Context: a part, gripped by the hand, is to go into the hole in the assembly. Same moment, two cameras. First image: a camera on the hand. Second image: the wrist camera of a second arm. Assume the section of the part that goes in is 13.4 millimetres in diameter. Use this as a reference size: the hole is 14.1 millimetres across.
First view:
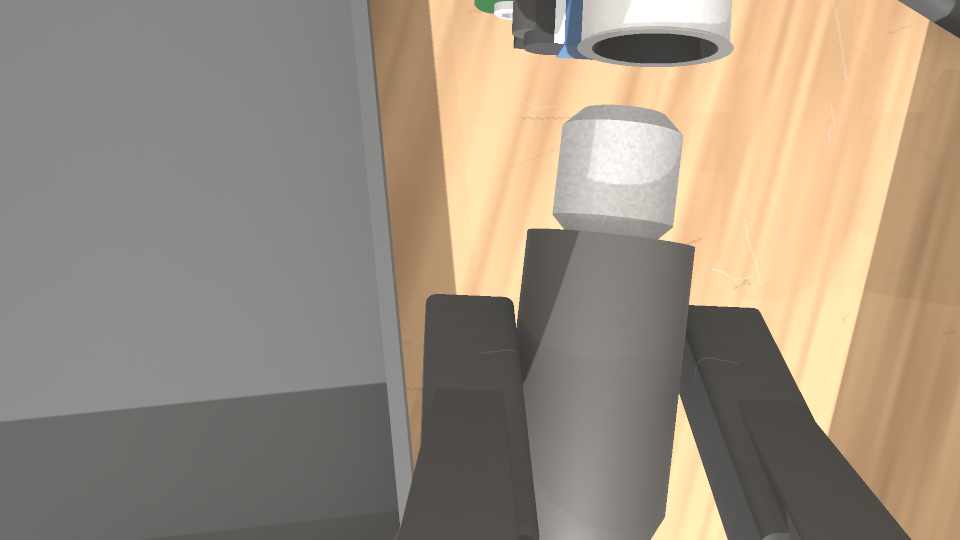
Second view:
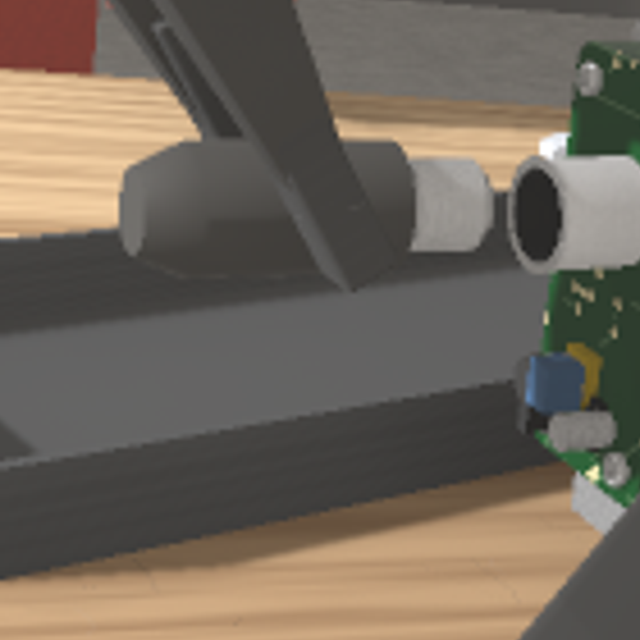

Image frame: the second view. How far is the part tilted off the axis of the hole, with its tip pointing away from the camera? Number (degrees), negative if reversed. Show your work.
Tip at (480, 203)
50 mm back along its center line: (134, 210)
If it were straight, that would be at (142, 219)
The difference has a component of 8.4 px further from the camera
At about 2.66 px/mm, that's 8.4 / 2.66 = 3.2 mm
Its tail end leans asin(3.2 / 50) = 4° that way, so its tip points nearer to the camera
=> -4
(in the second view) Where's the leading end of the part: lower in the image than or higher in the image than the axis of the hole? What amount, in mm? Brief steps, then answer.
Tip at (480, 203), hole at (537, 215)
Gap along the axis ≈ 7.7 mm
Pushed straight in, it lands at (526, 201)
Its miss has a component of 14.6 px toward the top of the picture
Scale that way ≈ 6.87 px/mm
Offset = 14.6 / 6.87 = 2.1 mm
=> higher, 2.1 mm
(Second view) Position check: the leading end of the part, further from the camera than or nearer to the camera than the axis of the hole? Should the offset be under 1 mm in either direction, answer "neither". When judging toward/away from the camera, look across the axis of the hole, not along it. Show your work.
The second view: tip at (480, 203), hole at (537, 215)
The first view: tip at (624, 113), hole at (654, 49)
Let g be the gap along the axis, d the offset away from the second view's camera, and s the offset downward in the second view
s ≈ -2.1 mm
In the second view it looks 8.0 mm out along the axis: 0.86 g + 0.5 d = 8.0
In the first view it looks -3.0 mm across the axis (right is positive): -1.0 d + 0.08 s = -3.0
Solving: g = 7.7 mm, d = 2.8 mm
=> further
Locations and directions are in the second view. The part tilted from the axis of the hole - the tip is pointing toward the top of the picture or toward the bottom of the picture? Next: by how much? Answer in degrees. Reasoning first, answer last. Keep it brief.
Tip at (480, 203)
50 mm back along its center line: (134, 210)
If it were straight, that would be at (142, 219)
The difference has a component of 9.1 px toward the top of the picture
At about 7.63 px/mm, that's 9.1 / 7.63 = 1.2 mm
Its tail end leans asin(1.2 / 50) = 1° that way, so its tip points toward the bottom of the picture
=> down, 1°
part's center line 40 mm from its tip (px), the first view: (584, 472)
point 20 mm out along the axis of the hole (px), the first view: (646, 226)
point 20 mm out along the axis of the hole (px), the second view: (413, 221)
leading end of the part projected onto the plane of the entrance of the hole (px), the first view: (627, 44)
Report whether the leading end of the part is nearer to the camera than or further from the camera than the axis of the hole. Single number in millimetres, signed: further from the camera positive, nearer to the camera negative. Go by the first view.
-1.8
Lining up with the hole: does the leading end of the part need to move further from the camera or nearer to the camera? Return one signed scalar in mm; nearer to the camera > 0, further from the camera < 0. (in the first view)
-1.8
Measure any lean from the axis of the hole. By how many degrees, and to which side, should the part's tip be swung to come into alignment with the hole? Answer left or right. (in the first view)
4 degrees, left
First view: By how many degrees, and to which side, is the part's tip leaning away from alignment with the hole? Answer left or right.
4 degrees, right
